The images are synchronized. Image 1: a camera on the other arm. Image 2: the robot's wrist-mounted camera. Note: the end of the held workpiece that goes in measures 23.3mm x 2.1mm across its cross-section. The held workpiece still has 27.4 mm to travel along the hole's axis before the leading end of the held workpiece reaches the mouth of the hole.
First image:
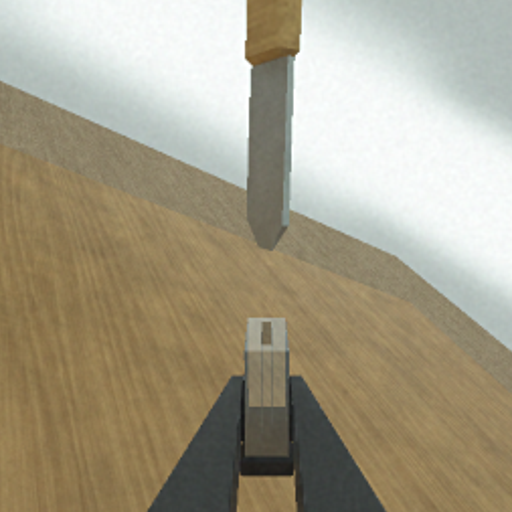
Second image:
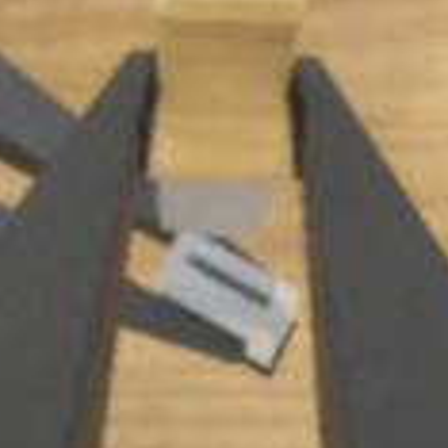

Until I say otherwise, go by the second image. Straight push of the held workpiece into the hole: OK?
Not yet. Swing the held workpiece's rear end 2.4° away from the camera, pivoting on its tip. Turn it 26.7° clockwise, as seen from its rear end. Shift the held workpiece 0.5 cm right and 0.3 cm towards the camera. Then slide it straight in.
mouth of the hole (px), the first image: (266, 332)
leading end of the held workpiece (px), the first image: (265, 248)
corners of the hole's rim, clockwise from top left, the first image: (261, 321), (271, 321), (272, 345), (261, 345)
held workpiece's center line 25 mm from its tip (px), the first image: (268, 162)
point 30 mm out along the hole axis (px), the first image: (266, 237)
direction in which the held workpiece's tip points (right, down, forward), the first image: [-0.03, 0.99, 0.16]
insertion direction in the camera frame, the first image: [0.00, 0.98, 0.19]
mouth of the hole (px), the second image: (228, 280)
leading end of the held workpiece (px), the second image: (209, 234)
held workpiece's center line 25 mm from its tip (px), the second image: (212, 202)
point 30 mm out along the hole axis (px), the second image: (231, 243)
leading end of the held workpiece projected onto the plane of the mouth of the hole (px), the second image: (208, 268)
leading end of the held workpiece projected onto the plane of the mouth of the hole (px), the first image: (265, 338)
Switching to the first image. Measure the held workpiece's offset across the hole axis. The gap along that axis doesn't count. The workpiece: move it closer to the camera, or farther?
Farther
